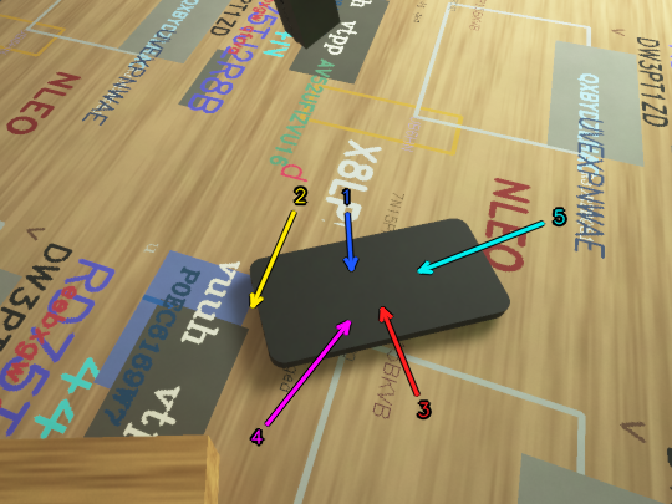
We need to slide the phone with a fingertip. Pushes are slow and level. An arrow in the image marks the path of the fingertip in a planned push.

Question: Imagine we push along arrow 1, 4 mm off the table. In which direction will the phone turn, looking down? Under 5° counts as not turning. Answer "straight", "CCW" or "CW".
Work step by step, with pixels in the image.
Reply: The push goes from (347, 214) to (351, 268).
In the image, it goes mostly down.
The center of mass is at (375, 287).
The push's line passes left of the center of mass.
Pushing down, left of the center of mass, turns it counterclockwise.
Answer: CCW
